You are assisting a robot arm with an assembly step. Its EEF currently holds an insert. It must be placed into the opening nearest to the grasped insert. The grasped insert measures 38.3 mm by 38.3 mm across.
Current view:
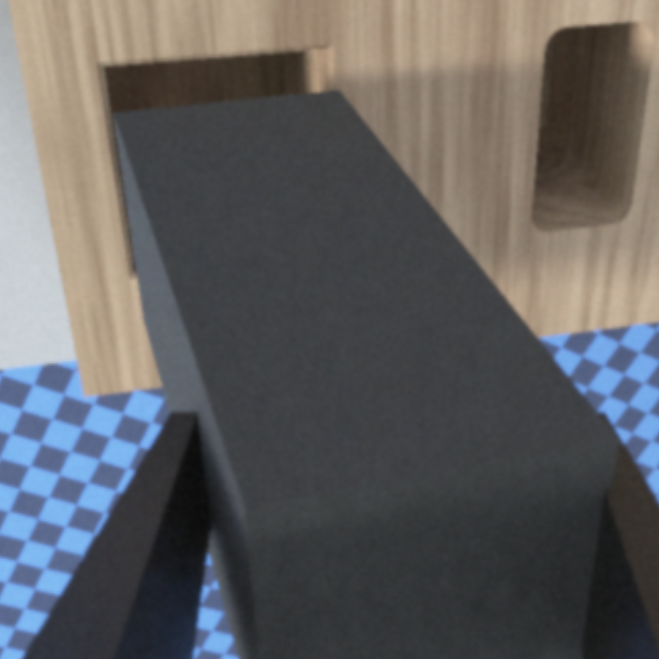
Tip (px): x=237, y=208
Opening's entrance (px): x=227, y=166
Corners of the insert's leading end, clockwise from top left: x=113, y=113, x=339, y=89, x=344, y=290, x=143, y=319
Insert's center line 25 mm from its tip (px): x=268, y=271
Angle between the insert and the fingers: 17.0 deg
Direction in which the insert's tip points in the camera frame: [-0.29, -0.58, 0.76]
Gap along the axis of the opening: 11.1 mm
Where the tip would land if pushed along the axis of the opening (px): x=229, y=184
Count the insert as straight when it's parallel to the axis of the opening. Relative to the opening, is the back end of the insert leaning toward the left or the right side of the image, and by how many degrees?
Toward the right side, 2.8 degrees
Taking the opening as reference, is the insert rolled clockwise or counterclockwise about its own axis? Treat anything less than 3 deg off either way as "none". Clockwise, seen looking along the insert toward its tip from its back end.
none
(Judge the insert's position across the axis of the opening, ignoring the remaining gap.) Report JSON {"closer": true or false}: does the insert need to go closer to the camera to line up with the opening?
{"closer": true}
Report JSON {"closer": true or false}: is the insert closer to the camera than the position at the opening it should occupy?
{"closer": false}
